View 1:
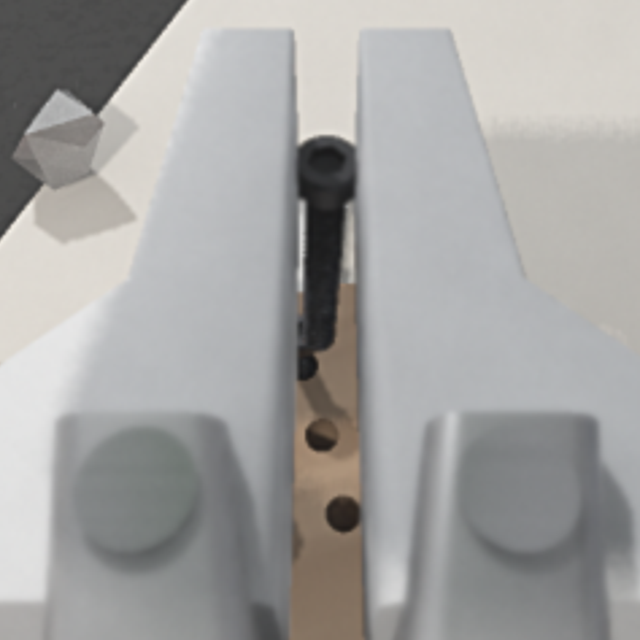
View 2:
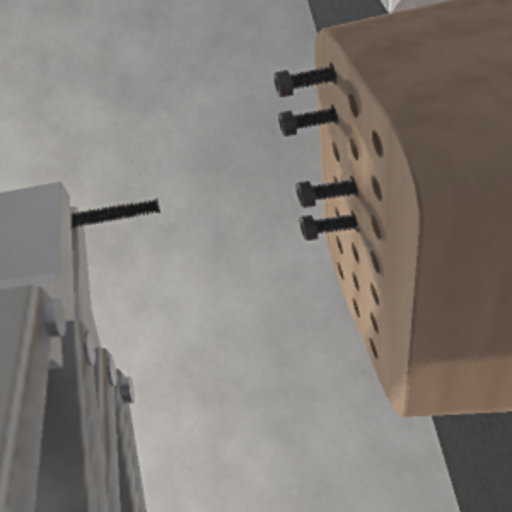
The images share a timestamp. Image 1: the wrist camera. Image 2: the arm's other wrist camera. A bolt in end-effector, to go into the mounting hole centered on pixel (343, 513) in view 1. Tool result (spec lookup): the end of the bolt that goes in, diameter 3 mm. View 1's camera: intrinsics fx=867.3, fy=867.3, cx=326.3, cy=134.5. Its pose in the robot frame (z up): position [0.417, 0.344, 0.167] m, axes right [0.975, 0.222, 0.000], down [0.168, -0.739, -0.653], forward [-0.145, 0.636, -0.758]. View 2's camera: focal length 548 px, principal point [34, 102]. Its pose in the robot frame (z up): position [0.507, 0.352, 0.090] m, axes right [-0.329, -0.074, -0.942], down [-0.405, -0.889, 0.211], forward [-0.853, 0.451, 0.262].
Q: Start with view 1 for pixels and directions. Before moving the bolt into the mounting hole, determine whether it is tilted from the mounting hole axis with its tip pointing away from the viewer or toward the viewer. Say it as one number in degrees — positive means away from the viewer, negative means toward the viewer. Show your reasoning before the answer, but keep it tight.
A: Tip at [318, 337]
20 mm back along its center line: [325, 207]
If it were straight, that would be at [316, 201]
The difference has a component of 6.6 px toward the viewer
At about 11.65 px/mm, that's 6.6 / 11.65 = 0.6 mm
Its tail end leans asin(0.6 / 20) = 2° that way, so its tip points away from the viewer
So: 2
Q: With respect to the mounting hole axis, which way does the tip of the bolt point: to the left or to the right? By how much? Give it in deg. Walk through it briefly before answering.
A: Tip at [318, 337]
20 mm back along its center line: [325, 207]
If it were straight, that would be at [316, 201]
The difference has a component of 8.3 px to the right
At about 14.38 px/mm, that's 8.3 / 14.38 = 0.6 mm
Its tail end leans asin(0.6 / 20) = 2° that way, so its tip points to the left
So: left, 2 degrees
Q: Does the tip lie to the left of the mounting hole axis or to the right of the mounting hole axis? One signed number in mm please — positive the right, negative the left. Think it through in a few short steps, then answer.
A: Tip at [318, 337], mounting hole at [343, 513]
Gap along the axis ≈ 33.5 mm
Pushed straight in, it lands at [320, 474]
Its miss has a component of 23.0 px to the left
Scale that way ≈ 8.71 px/mm
Offset = 23.0 / 8.71 = 2.6 mm
So: -2.6
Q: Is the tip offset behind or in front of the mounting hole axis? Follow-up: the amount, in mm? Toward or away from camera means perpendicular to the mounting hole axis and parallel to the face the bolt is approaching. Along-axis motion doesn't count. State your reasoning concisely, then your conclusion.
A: View 1: tip at [318, 337], mounting hole at [343, 513]
View 2: tip at [158, 205], mounting hole at [376, 188]
Let g be the gap along the axis, d the offset away from view 1's camera, and s the offset to the right in view 1
s ≈ -2.6 mm
In view 1 it looks 14.0 mm out along the axis: 0.3 g + 0.95 d + 0.04 s = 14.0
In view 2 it looks 33.5 mm out along the axis: 0.97 g + 0.1 d - 0.22 s = 33.5
Solving: g = 33.5 mm, d = 4.3 mm
So: behind, 4.3 mm
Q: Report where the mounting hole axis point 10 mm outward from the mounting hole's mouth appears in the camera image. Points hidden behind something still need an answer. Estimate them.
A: [344, 482]
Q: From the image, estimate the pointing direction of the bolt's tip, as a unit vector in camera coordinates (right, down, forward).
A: [-0.03, 0.63, 0.78]
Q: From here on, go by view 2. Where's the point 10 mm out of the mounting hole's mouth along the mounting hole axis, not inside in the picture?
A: [307, 198]
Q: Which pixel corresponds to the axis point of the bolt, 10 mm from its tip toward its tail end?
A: [104, 214]
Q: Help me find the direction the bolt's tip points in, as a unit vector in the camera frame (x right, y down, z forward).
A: [0.95, -0.22, -0.22]
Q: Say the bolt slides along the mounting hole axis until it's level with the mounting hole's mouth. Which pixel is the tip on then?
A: [364, 172]
